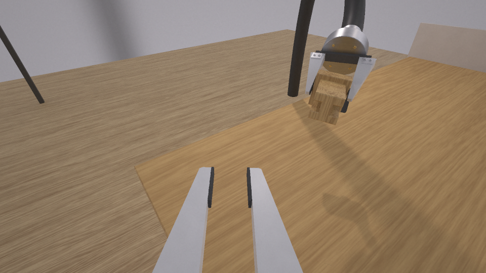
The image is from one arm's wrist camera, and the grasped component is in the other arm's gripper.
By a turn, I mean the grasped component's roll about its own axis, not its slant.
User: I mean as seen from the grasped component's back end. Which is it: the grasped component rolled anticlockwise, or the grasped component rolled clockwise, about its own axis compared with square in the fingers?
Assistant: Anticlockwise
